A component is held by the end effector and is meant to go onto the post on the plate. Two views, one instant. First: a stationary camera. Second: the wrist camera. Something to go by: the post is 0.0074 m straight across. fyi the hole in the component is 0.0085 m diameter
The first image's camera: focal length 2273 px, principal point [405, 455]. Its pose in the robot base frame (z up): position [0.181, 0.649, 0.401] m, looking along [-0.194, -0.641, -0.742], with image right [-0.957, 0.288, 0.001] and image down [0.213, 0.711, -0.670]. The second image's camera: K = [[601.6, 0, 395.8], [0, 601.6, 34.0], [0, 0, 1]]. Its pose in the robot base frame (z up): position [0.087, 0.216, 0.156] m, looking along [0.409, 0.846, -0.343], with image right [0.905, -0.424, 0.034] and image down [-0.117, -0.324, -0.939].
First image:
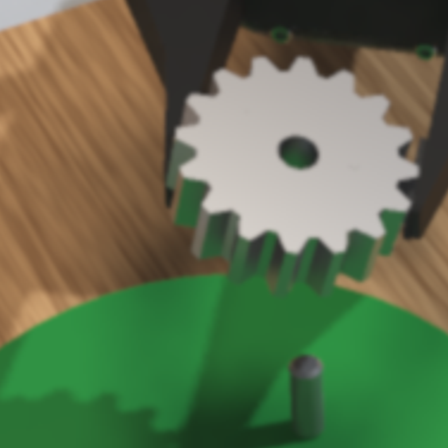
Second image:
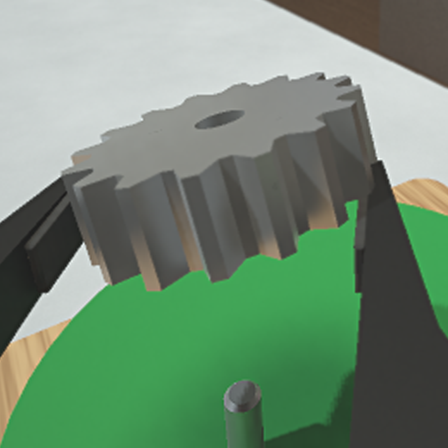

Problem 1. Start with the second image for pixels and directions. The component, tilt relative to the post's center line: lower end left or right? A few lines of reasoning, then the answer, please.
Lower end at [242, 201]
10 mm back along its center line: [228, 148]
If it were straight, that would be at [239, 151]
The difference has a component of 11.2 px left
At about 6.11 px/mm, that's 11.2 / 6.11 = 1.8 mm
Its rear end leans asin(1.8 / 10) = 10° that way, so its lower end points right
Answer: Right

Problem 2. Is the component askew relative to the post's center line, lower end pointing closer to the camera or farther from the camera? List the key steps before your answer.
If it were straight, the component would be seen about 55° from end-on
It's seen about 68° from end-on
Its rear end leans 68 - 55 = 13° farther from the camera, so its lower end points closer to the camera
Answer: Closer

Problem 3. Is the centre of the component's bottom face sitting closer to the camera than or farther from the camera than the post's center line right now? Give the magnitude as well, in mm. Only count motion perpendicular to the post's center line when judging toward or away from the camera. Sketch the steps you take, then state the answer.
The second image: lower end at [242, 201], post at [242, 392]
The first image: lower end at [285, 199], post at [305, 363]
Let g be the gap along the axis, d the offset away from the second image's camera, and s the offset to the right in the second image
s ≈ 2.5 mm
In the second image it looks 28.7 mm out along the axis: 0.65 g + 0.76 d - 0.01 s = 28.7
In the first image it looks 33.5 mm out along the axis: 0.7 g - 0.71 d - 0.06 s = 33.5
Solving: g = 46.3 mm, d = -1.8 mm
Answer: 1.8 mm closer
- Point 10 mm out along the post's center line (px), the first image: [304, 330]
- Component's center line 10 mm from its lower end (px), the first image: [293, 169]
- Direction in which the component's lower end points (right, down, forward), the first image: [-0.21, 0.51, 0.84]
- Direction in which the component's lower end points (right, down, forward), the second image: [0.20, 0.96, 0.19]
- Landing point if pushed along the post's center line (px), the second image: [255, 396]
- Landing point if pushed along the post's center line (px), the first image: [293, 359]
